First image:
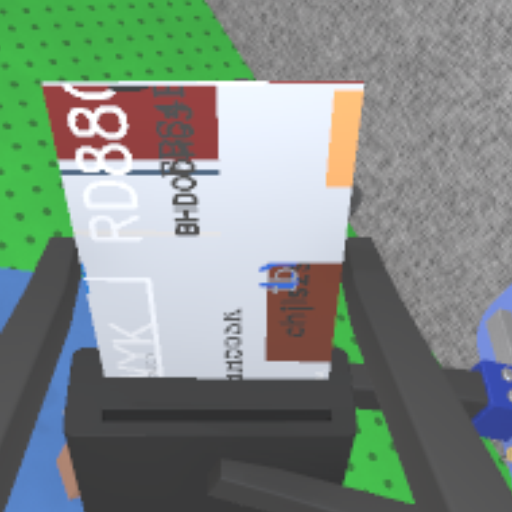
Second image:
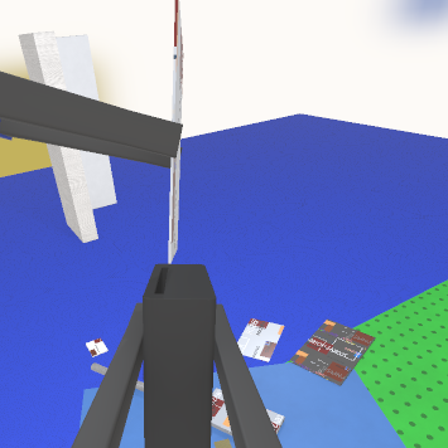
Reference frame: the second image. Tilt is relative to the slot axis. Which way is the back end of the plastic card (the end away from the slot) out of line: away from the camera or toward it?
Away from the camera
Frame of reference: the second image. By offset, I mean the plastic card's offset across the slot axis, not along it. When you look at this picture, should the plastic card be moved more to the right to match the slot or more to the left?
left
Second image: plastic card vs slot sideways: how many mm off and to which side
5 mm, right
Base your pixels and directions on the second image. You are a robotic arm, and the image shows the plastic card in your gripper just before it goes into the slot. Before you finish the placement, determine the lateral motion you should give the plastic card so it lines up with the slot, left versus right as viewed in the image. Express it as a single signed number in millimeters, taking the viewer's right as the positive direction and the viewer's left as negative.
-5 mm
